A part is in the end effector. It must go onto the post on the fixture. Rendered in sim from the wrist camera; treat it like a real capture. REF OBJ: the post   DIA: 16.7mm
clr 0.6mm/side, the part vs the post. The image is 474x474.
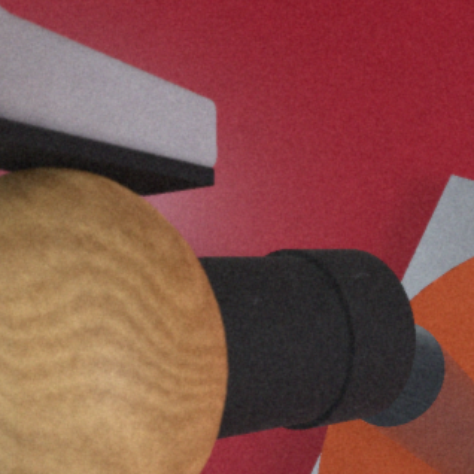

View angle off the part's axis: 44 degrees
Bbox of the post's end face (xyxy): [340, 320, 445, 426]
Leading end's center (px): [352, 333]
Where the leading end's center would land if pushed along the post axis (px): [383, 361]
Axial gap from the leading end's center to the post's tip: 12.9 mm
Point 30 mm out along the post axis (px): [310, 302]
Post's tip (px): [391, 372]
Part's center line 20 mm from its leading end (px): [240, 345]
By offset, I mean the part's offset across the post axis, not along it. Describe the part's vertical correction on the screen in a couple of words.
Move it down
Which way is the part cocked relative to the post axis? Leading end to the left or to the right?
Right
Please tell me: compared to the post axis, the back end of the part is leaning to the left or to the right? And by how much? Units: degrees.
24 degrees left
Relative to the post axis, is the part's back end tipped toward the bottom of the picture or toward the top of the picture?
Down
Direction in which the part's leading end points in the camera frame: [0.67, -0.09, 0.74]
